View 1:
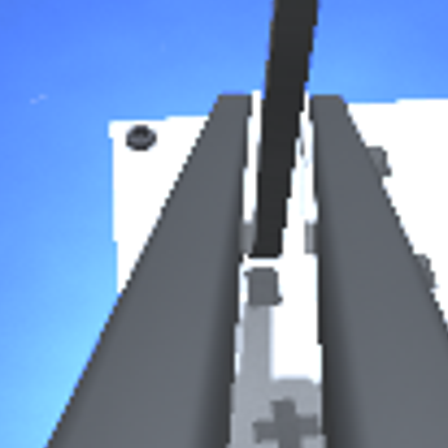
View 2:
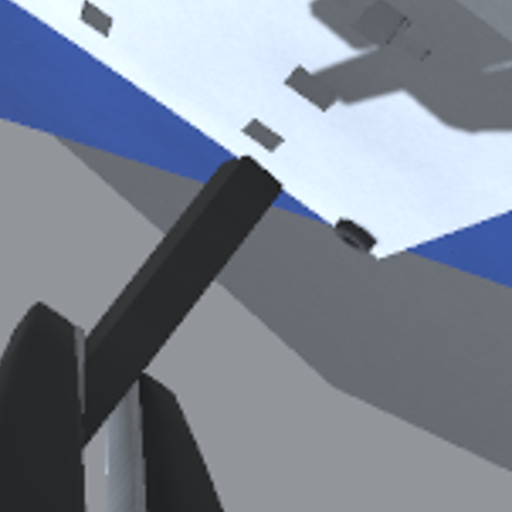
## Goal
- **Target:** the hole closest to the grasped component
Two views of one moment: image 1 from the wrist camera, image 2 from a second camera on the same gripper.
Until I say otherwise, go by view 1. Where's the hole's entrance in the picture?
[262, 286]
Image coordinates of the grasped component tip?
[264, 242]
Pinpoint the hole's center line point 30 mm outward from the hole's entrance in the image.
[267, 160]
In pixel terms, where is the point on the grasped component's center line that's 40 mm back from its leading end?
[288, 54]
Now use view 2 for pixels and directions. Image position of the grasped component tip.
[254, 172]
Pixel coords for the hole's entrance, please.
[312, 89]
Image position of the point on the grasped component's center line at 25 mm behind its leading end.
[111, 357]
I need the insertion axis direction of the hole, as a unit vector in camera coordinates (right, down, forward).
[0.57, -0.82, 0.05]
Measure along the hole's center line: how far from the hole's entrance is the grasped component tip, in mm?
11.4 mm
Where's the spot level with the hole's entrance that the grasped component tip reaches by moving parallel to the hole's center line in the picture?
[312, 89]
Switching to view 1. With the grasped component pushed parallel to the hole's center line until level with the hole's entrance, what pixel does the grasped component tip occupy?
[262, 286]
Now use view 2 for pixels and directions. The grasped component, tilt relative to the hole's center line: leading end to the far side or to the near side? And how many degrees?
far side, 2°
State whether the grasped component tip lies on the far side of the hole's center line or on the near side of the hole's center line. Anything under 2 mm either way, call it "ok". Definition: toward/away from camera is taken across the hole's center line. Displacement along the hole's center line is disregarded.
ok
